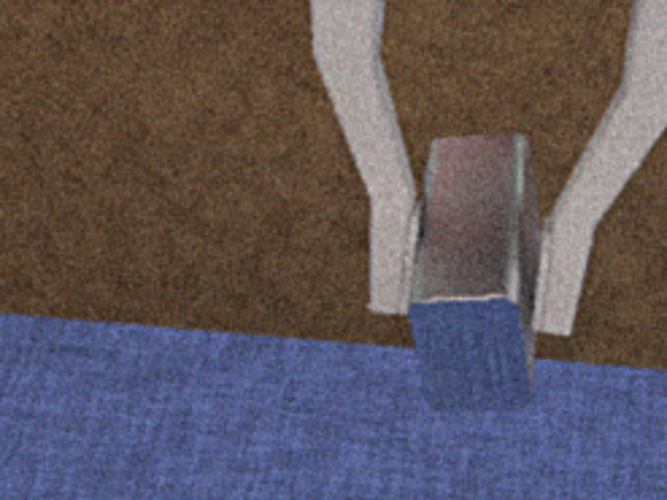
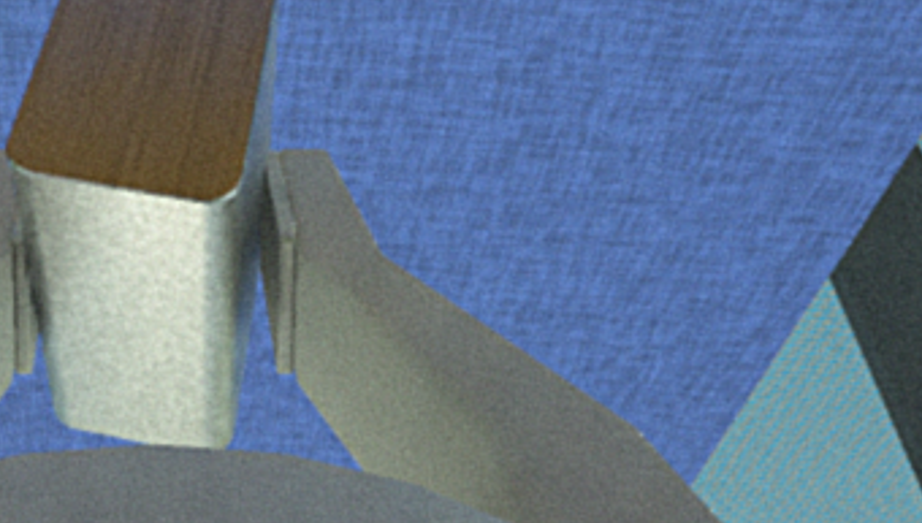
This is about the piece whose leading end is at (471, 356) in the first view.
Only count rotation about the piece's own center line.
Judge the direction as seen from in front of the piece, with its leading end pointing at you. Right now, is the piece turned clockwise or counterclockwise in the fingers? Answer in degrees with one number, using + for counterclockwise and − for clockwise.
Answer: 12.0

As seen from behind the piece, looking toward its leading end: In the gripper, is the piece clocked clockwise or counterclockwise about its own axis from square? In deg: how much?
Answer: Clockwise, 12.0°

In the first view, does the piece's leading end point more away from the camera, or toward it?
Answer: Toward
